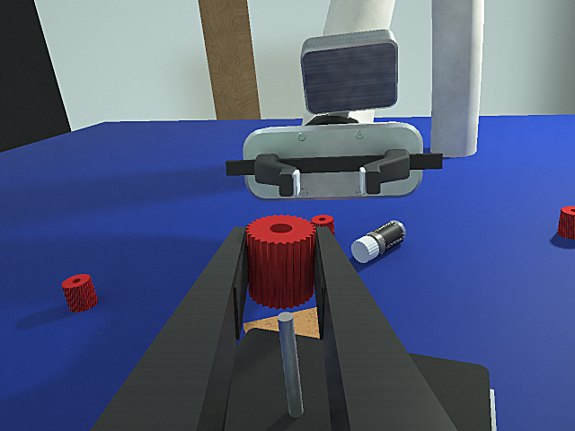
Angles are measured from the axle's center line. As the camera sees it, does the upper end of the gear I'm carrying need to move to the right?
No
